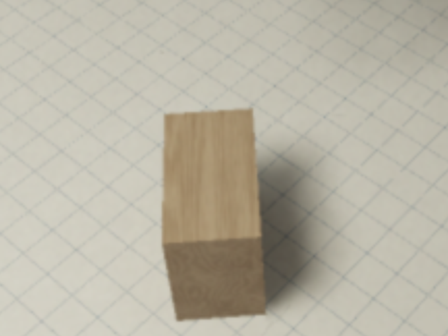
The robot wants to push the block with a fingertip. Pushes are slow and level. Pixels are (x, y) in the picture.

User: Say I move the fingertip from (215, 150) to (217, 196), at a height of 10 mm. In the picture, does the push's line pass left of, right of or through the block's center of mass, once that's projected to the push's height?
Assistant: Through it

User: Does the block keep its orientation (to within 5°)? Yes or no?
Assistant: Yes
